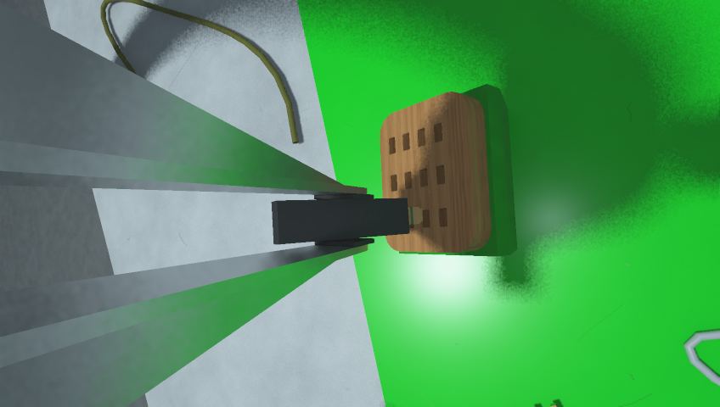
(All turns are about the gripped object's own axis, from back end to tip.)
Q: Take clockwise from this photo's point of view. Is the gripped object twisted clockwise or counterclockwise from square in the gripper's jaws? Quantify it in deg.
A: counterclockwise, 4 degrees
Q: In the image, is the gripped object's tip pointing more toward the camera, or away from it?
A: away
